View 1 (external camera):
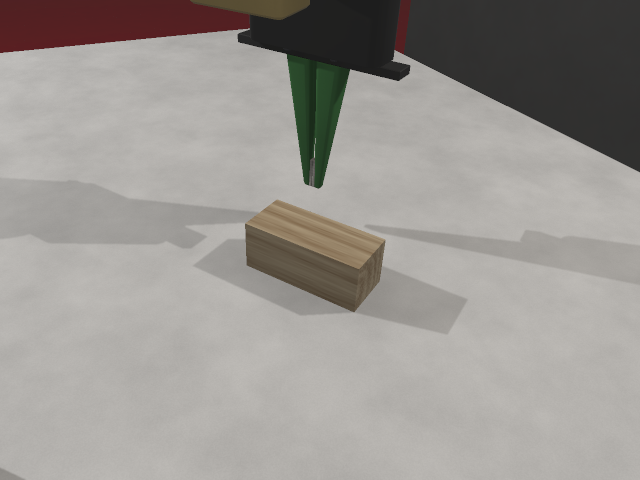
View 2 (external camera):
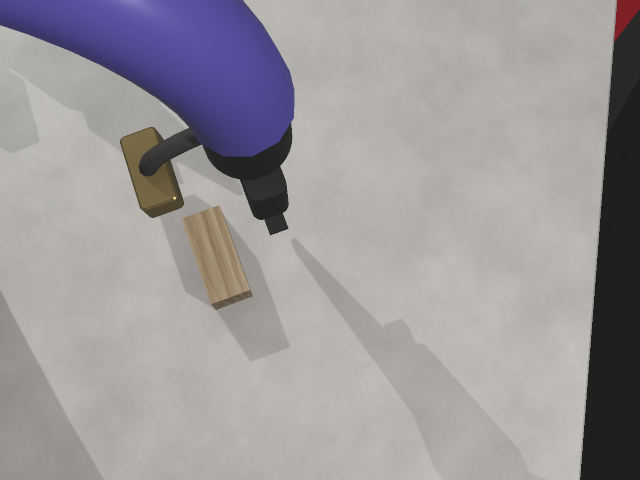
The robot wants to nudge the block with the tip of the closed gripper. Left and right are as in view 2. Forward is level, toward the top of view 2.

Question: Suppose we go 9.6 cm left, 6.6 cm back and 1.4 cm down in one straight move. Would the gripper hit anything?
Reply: Yes
